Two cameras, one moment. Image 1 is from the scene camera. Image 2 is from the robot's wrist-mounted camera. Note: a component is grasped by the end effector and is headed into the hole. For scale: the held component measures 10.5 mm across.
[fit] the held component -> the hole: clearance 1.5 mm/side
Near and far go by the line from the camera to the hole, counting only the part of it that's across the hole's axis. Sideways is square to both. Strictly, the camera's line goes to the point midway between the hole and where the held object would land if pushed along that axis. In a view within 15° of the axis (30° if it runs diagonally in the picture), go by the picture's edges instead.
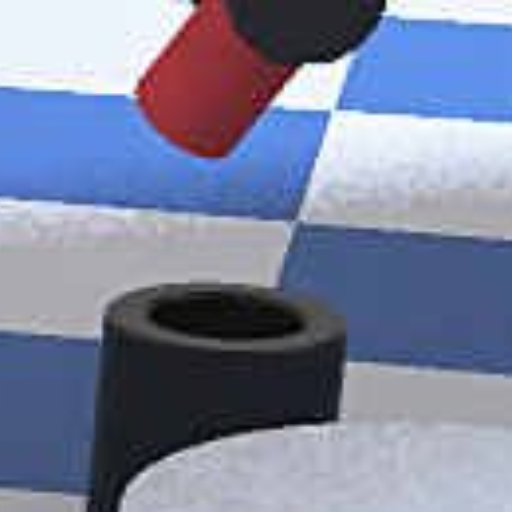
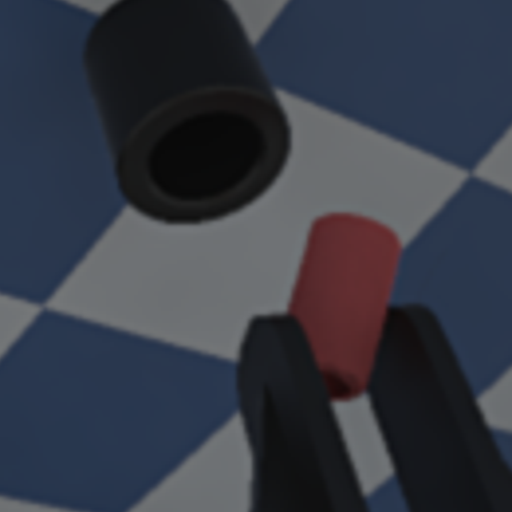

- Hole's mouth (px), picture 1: (226, 315)
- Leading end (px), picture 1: (184, 116)
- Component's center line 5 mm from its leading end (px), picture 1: (217, 76)
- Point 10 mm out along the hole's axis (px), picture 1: (238, 204)
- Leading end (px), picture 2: (355, 238)
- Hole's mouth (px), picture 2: (206, 160)
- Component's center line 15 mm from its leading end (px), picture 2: (321, 362)
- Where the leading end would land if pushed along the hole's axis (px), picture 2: (315, 152)
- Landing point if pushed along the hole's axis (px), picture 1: (168, 271)
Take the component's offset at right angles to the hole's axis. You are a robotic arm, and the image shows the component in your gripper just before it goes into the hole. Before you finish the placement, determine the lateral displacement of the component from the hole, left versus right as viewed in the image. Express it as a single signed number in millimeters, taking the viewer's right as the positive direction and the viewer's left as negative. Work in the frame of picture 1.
-5 mm
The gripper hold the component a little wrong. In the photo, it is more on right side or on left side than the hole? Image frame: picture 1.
Left side
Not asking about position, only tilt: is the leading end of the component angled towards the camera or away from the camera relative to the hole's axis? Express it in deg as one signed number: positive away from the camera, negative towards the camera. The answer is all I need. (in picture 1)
19
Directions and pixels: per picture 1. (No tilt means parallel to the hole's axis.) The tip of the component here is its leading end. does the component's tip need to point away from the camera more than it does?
no
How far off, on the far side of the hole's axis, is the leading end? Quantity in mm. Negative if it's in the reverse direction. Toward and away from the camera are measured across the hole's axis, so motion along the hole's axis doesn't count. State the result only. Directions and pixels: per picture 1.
13
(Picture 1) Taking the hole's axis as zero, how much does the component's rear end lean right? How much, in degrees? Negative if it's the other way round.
30
